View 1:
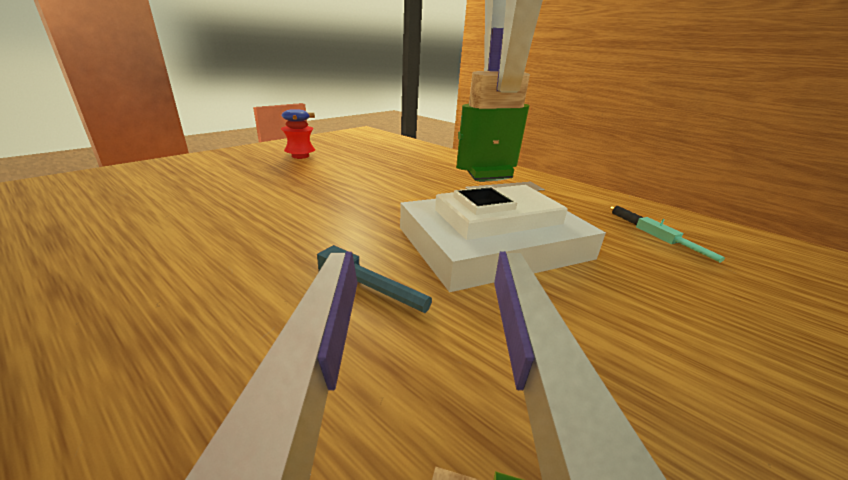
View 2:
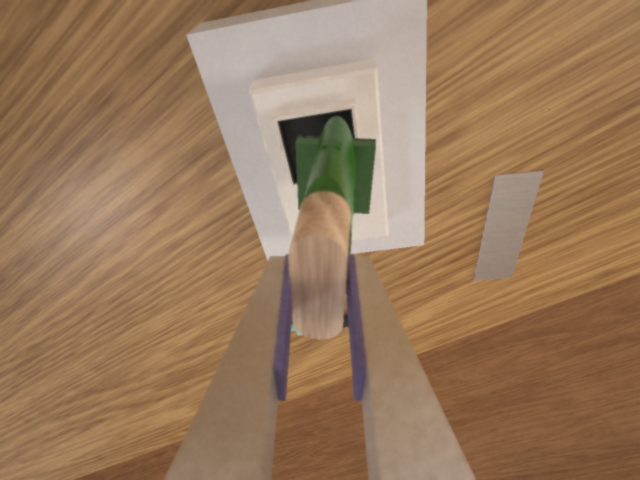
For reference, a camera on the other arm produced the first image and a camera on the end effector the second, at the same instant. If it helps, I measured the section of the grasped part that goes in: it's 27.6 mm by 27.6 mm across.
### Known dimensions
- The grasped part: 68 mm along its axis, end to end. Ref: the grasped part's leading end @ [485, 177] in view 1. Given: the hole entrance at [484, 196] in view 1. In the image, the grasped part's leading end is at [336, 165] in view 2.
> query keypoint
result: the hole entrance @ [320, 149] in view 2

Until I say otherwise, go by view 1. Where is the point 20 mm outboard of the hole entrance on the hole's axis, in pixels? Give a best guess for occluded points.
[488, 168]
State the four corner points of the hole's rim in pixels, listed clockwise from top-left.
[458, 191], [490, 187], [512, 201], [478, 205]
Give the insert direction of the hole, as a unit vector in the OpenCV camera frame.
[-0.06, 0.88, 0.48]
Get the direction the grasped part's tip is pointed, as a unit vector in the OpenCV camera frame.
[-0.05, 0.82, 0.57]
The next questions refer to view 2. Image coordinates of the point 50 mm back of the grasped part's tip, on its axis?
[324, 246]
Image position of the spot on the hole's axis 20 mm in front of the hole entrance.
[320, 174]
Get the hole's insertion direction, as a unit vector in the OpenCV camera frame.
[0.01, -0.65, 0.76]
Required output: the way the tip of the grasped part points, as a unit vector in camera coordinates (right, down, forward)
[0.10, -0.62, 0.78]
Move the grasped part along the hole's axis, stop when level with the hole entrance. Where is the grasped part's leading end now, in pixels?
[335, 152]
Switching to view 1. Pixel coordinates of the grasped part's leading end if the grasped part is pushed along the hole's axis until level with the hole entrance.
[483, 192]
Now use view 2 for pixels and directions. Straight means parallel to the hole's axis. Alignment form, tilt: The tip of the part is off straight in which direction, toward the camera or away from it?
The tip is off straight by 2° away from the camera.
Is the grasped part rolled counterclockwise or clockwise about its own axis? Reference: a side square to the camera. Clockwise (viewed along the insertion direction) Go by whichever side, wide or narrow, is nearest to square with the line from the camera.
Counterclockwise
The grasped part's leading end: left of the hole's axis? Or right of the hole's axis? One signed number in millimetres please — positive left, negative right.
-6
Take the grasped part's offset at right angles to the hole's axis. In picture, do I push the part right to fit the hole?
No
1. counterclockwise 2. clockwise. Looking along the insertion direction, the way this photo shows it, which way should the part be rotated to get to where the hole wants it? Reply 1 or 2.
1
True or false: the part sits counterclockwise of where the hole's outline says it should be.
False.
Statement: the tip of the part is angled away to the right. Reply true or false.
true
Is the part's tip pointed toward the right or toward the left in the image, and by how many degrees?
Toward the right, 5°
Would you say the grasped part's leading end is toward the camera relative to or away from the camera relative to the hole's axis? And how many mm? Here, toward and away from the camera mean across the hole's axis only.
Away, 1 mm
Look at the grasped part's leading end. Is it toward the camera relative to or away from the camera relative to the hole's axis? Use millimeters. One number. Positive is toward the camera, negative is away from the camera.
-1
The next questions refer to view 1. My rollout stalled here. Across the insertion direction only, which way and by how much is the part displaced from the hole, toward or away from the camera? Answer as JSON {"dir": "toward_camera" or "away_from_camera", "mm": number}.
{"dir": "away_from_camera", "mm": 6}
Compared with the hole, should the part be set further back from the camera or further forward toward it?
Further forward
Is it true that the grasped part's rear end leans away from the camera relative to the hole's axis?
No
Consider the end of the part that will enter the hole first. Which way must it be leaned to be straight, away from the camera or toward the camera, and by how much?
Toward the camera, 6°
